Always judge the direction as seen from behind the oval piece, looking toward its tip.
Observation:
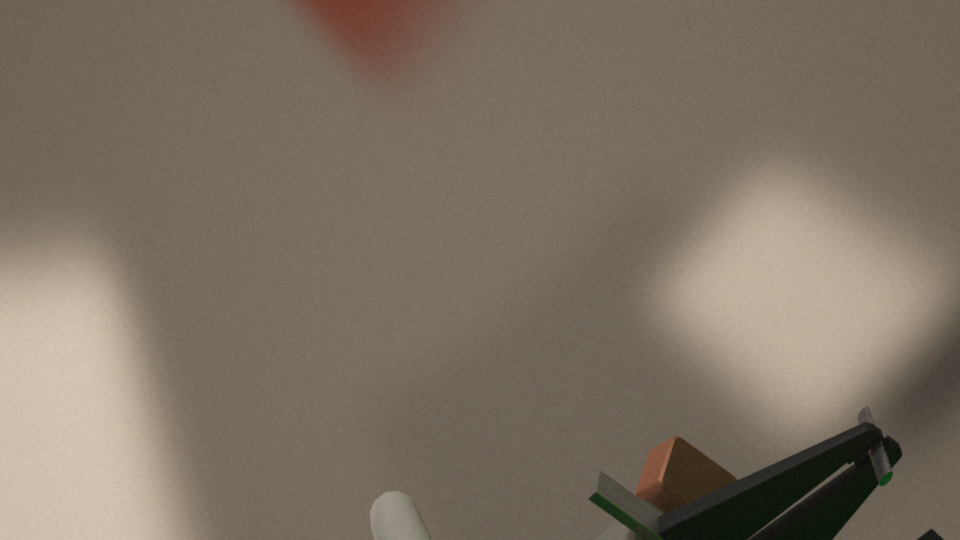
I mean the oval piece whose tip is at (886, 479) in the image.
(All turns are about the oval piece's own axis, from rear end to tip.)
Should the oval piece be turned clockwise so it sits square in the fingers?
No
